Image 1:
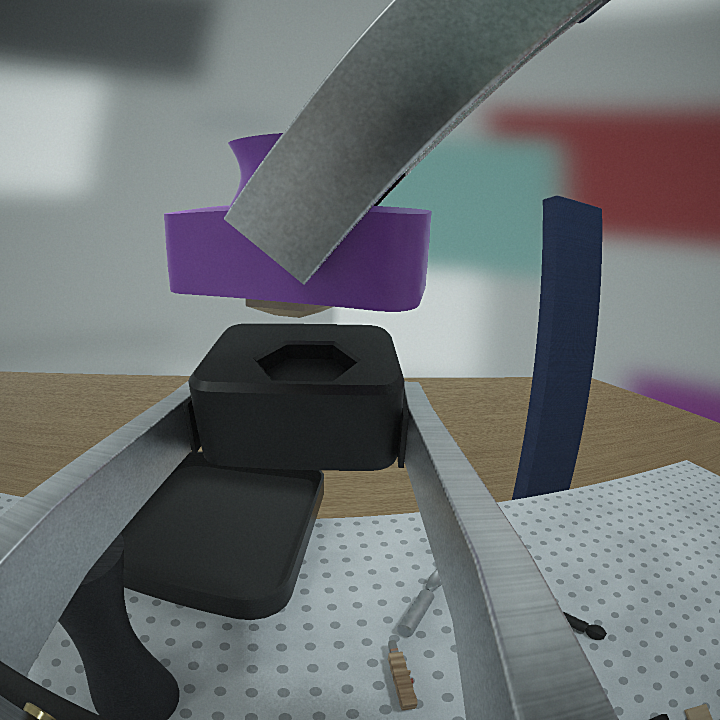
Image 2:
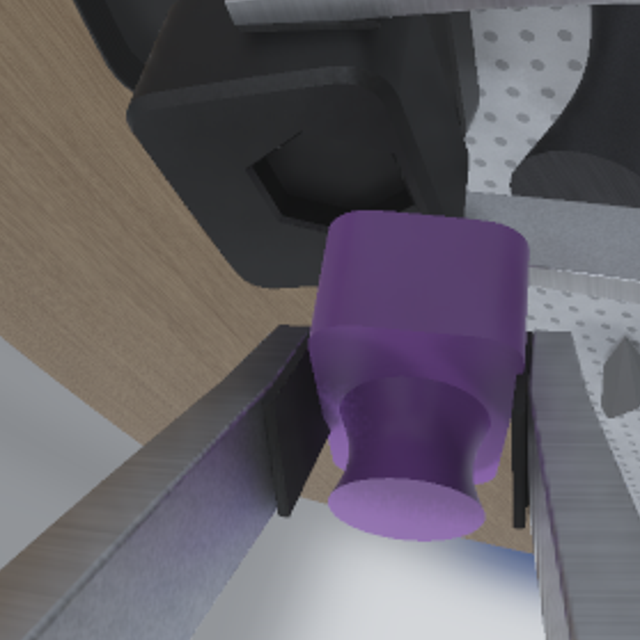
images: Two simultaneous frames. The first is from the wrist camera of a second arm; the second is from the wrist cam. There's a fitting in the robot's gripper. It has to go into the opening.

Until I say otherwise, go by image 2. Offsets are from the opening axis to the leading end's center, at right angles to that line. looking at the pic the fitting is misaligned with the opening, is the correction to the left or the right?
to the left

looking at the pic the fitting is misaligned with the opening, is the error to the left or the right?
to the right

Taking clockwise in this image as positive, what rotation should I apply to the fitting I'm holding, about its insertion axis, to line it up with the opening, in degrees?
-15.8°

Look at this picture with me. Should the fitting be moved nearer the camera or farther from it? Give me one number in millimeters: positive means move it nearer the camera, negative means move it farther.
-8 mm

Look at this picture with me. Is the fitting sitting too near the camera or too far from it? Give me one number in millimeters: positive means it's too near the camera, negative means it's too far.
+8 mm

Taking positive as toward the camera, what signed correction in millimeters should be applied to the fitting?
-8 mm
